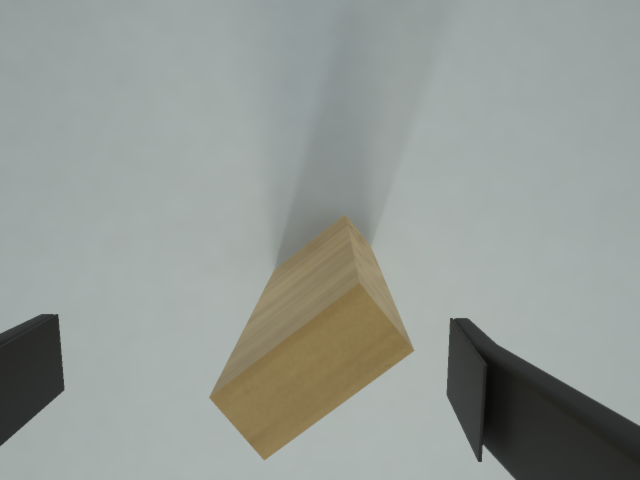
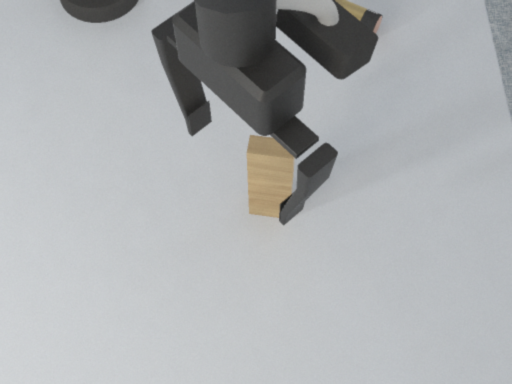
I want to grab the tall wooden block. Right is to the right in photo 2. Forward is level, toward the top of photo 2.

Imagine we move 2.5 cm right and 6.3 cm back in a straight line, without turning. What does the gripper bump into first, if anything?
Nothing
